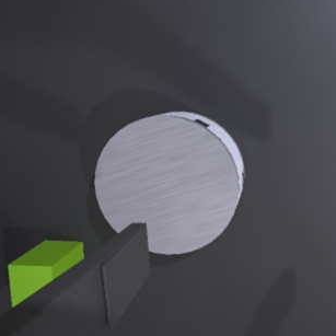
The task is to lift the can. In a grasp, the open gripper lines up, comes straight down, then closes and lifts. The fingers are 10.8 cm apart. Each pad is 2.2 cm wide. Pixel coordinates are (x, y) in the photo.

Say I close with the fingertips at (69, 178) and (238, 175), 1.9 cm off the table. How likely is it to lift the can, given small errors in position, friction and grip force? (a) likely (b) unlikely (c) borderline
c
